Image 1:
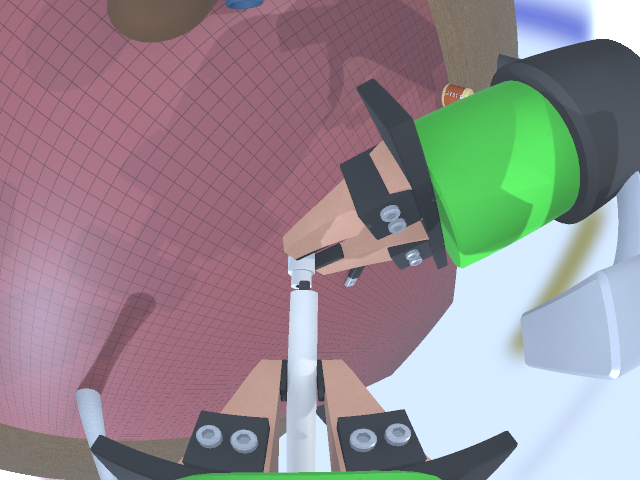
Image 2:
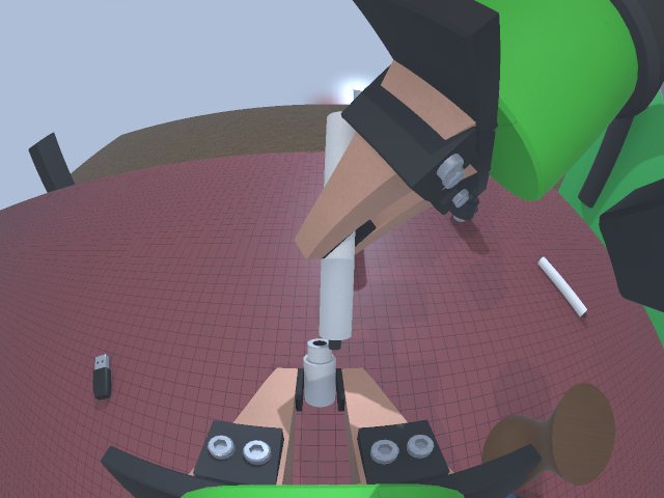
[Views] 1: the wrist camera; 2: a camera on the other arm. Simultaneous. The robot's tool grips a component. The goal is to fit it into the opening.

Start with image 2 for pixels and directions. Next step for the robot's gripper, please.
Move the component 5 mm left and 5 mm farther from the camera. Then guide it straight in.
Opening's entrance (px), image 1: (301, 286)
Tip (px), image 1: (304, 281)
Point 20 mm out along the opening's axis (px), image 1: (301, 334)
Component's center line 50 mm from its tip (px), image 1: (301, 414)
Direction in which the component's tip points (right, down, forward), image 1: [0.01, -0.88, 0.47]
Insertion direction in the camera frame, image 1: [-0.02, -0.88, 0.47]
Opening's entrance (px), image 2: (319, 343)
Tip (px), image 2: (334, 348)
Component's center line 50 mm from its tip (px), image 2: (339, 193)
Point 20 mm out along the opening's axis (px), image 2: (319, 286)
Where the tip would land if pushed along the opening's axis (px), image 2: (334, 348)
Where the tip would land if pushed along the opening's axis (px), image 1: (304, 281)
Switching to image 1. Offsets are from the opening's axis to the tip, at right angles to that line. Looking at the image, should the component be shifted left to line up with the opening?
Yes
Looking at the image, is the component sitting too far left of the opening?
No
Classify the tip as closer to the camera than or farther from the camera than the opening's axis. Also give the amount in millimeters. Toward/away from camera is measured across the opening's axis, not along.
Closer, 7 mm
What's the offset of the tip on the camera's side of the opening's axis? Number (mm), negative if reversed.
7
